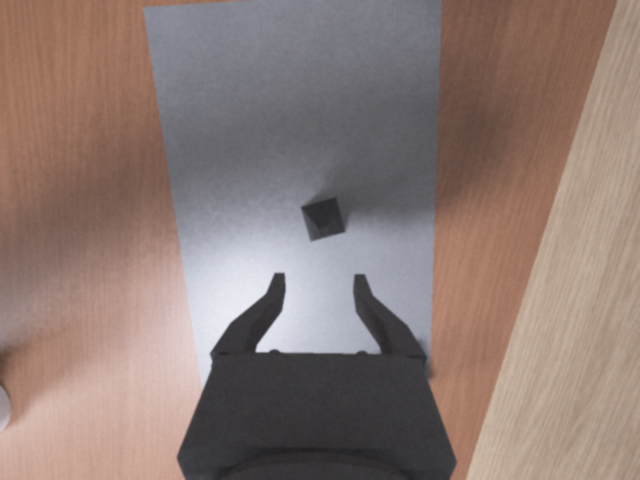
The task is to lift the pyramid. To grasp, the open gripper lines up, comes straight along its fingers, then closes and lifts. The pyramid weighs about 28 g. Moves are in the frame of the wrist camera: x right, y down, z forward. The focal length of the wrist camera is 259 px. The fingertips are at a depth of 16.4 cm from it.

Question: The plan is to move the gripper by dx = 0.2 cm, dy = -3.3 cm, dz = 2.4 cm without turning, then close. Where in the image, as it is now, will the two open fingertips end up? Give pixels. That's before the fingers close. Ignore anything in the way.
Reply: (293, 230) and (352, 231)

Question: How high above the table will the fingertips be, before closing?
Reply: 5.1 cm

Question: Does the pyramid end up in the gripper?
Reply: Yes

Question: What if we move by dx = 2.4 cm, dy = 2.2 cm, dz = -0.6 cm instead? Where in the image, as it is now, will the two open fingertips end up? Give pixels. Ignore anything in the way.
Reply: (324, 319) and (394, 320)

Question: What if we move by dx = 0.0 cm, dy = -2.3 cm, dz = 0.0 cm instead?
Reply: (285, 244) and (353, 246)

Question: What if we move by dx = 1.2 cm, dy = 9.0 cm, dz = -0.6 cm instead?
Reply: (304, 430) and (375, 431)

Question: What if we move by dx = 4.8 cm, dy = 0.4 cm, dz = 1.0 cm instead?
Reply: (358, 285) and (422, 286)
